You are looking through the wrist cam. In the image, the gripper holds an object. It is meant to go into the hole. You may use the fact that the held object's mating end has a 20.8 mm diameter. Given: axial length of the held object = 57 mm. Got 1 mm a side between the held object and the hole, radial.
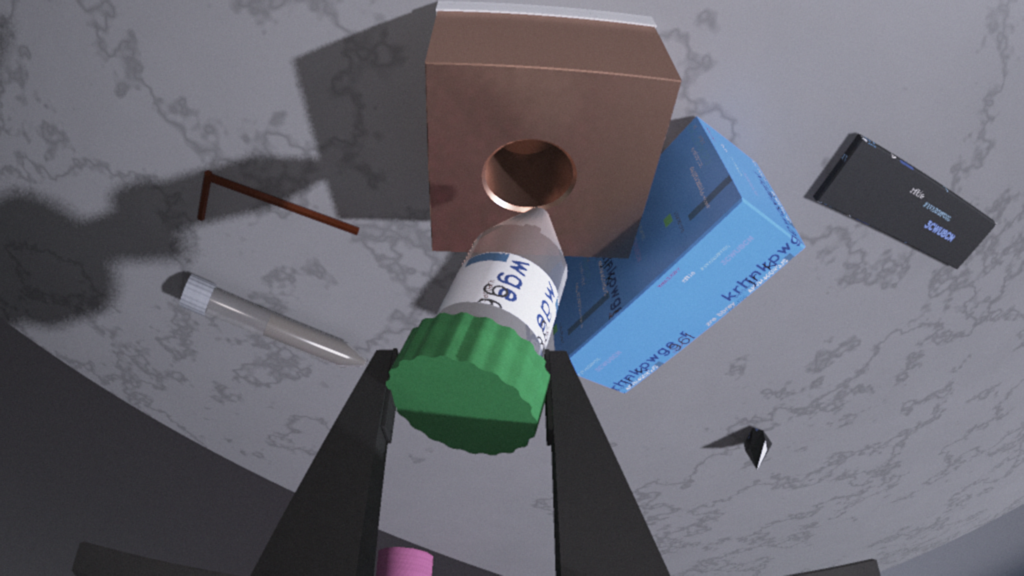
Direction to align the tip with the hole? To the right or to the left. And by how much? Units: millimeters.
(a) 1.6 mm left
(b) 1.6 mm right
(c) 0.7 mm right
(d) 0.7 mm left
a
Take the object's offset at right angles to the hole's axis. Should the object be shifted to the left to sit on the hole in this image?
Yes
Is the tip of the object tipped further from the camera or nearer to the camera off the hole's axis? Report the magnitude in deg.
Further, 10°
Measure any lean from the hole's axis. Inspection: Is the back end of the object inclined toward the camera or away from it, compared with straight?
The back end is inclined 10° toward the camera.
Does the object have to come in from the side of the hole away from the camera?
No
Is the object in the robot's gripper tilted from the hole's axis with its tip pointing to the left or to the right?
Right
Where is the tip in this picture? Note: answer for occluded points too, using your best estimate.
(538,216)
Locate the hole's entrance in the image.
(529,177)
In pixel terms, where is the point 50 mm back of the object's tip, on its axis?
(472,378)
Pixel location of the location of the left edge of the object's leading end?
(527,215)
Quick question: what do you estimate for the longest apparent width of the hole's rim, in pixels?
88 px
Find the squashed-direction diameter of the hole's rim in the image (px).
68 px
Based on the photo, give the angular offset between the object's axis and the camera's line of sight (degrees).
36°
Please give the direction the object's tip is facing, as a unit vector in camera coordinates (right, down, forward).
[0.26, -0.64, 0.72]
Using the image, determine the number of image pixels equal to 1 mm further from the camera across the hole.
3.0
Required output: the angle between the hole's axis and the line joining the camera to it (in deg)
39°
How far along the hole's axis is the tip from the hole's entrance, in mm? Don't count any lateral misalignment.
17.2 mm
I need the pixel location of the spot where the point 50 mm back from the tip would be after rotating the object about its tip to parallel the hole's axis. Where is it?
(549,410)
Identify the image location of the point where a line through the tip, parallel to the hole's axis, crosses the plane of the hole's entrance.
(535,170)
